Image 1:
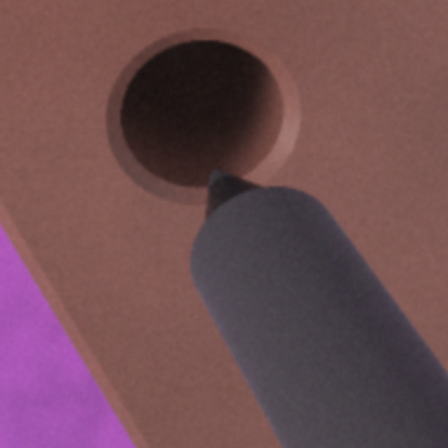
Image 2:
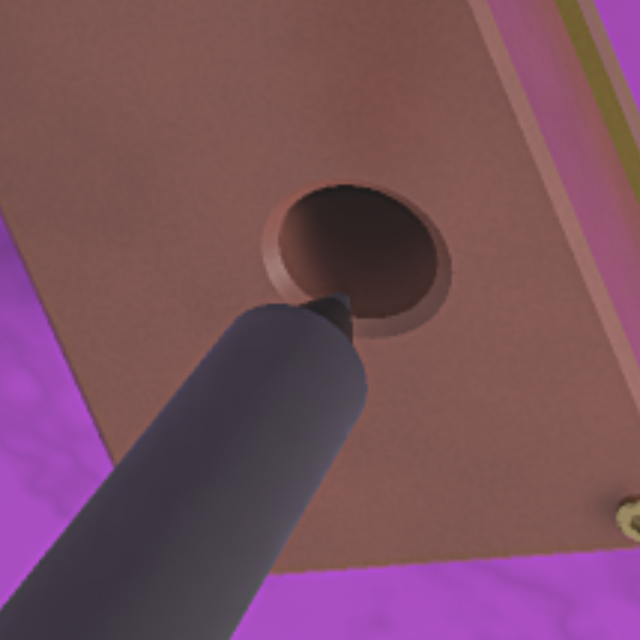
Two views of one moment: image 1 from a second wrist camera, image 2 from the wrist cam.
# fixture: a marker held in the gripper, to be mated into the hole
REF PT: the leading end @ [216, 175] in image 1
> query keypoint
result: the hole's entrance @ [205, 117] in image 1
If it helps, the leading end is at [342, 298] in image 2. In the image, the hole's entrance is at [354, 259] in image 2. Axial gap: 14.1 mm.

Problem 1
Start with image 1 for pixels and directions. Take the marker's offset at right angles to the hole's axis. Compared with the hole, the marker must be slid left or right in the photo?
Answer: Right
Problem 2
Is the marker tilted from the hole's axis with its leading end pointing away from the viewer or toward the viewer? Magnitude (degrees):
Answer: Toward, 9 degrees
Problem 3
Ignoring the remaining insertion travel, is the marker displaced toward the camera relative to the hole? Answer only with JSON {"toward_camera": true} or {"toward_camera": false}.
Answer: {"toward_camera": false}
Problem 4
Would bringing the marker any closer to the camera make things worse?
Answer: No
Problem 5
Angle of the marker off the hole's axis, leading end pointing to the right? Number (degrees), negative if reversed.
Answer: -4
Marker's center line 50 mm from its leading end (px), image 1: [354, 391]
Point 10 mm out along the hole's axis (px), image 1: [214, 139]
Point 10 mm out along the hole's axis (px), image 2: [343, 302]
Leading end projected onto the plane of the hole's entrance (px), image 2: [358, 237]
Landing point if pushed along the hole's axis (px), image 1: [203, 142]
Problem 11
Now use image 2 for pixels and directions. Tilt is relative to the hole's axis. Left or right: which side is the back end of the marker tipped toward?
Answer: Left
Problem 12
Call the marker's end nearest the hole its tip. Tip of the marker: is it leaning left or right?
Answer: Right.
